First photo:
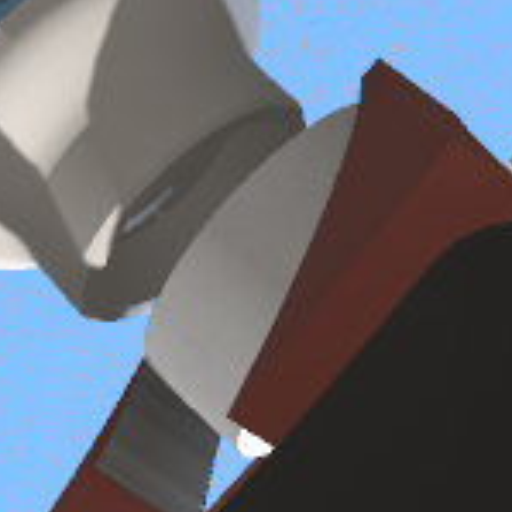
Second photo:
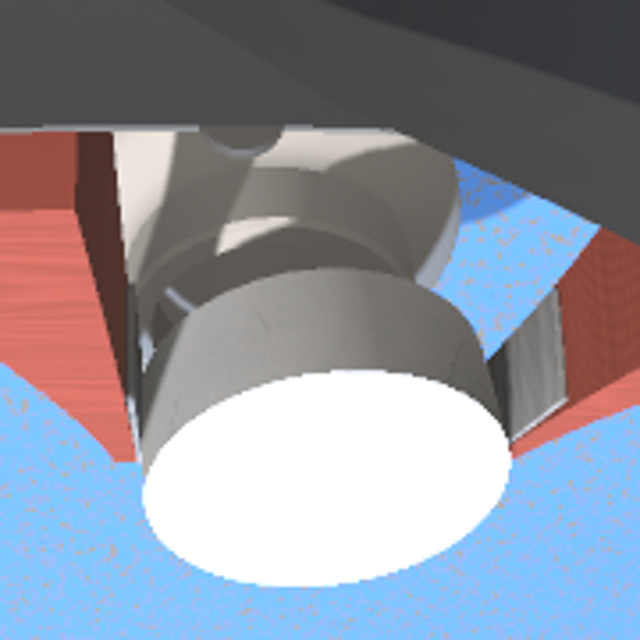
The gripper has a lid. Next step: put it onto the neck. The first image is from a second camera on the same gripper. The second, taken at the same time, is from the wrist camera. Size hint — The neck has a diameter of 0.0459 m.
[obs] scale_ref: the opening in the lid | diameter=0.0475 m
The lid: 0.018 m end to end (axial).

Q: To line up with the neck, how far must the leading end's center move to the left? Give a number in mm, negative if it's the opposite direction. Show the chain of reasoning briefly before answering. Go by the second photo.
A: Leading end at [314, 391], neck at [273, 331]
Gap along the axis ≈ 11.4 mm
Pushed straight on, it lands at [308, 334]
Its miss has a component of 35.3 px to the right
Scale that way ≈ 6.48 px/mm
Offset = 35.3 / 6.48 = 5.4 mm
Answer: +5.4
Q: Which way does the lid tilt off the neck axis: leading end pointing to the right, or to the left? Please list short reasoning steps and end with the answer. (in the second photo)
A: Leading end at [314, 391]
10 mm back along its center line: [322, 445]
If it were straight, that would be at [318, 445]
The difference has a component of 3.4 px to the right
At about 6.95 px/mm, that's 3.4 / 6.95 = 0.5 mm
Its back end leans asin(0.5 / 10) = 3° that way, so its leading end points to the left
Answer: Left
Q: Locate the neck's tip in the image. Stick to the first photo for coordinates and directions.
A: [198, 217]
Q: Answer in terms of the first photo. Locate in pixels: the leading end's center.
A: [275, 241]
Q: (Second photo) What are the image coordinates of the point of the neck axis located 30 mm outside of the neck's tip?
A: [283, 492]
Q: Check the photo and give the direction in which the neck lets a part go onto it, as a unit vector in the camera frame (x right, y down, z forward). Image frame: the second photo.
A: [0.00, -0.81, 0.59]
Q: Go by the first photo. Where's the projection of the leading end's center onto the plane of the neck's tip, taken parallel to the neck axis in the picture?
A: [222, 189]
